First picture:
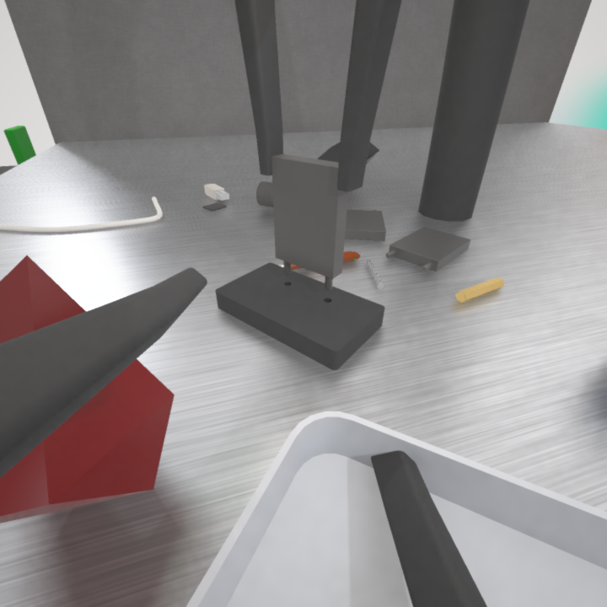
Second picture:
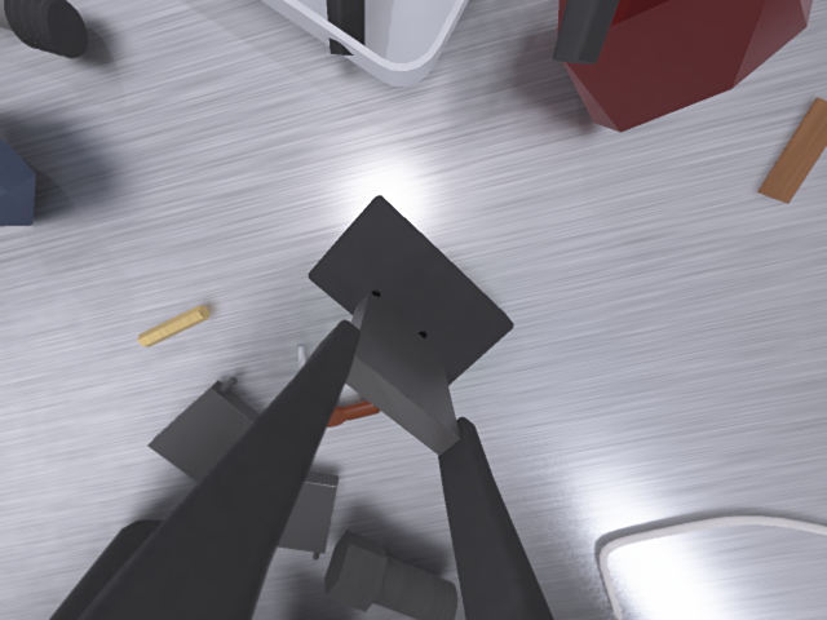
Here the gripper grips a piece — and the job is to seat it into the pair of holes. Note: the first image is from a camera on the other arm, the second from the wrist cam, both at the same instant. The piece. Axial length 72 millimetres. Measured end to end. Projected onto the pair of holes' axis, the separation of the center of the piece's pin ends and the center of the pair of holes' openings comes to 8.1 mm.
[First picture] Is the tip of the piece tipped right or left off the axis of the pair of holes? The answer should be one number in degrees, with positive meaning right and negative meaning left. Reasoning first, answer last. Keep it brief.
Tip at x=307, y=280
50 mm back along its center line: x=308, y=202
If it were straight, that would be at x=308, y=202
The difference has a component of 0.0 px left
At about 1.79 px/mm, that's 0.0 / 1.79 = 0.0 mm
Its rear end leans asin(0.0 / 50) = 0° that way
So: 0
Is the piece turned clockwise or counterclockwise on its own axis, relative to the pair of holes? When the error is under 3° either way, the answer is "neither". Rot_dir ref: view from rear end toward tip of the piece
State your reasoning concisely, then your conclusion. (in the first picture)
Across its tip, its midline runs from x=284, y=272 to x=331, y=290
Matched to the pair of holes, that would run from x=284, y=272 to x=331, y=290
So it's rolled about 0°
So: neither
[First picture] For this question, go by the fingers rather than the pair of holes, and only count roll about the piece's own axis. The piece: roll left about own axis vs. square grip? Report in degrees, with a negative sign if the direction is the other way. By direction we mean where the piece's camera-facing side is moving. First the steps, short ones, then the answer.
Across its tip, its midline runs from x=284, y=272 to x=331, y=290
Square in the fingers, that would run from x=284, y=272 to x=331, y=290
So it's rolled about 0°
So: 0
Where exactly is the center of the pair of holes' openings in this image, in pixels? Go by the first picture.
x=306, y=291
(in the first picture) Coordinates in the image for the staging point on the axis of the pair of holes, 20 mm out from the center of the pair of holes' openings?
x=307, y=264
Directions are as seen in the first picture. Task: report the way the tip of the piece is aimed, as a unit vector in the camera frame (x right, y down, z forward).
[0.00, 0.84, 0.54]
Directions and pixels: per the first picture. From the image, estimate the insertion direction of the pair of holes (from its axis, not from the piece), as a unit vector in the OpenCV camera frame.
[0.00, 0.84, 0.54]
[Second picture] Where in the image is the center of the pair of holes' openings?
x=399, y=315
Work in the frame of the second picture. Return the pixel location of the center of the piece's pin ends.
x=399, y=321
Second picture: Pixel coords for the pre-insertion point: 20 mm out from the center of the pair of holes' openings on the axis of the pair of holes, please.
x=399, y=330
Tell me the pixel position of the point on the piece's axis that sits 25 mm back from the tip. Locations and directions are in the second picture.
x=399, y=342
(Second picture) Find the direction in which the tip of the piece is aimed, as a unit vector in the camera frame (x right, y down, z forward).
[0.00, -0.34, 0.94]
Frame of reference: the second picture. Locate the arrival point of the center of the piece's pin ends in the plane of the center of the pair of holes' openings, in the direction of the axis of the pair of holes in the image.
x=399, y=315
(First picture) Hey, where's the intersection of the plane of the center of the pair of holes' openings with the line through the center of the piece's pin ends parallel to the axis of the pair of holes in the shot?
x=306, y=291
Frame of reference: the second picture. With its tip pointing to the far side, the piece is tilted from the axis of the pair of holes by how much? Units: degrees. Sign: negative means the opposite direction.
0
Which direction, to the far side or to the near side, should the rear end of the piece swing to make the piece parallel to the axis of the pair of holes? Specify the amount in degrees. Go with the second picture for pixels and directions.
0°
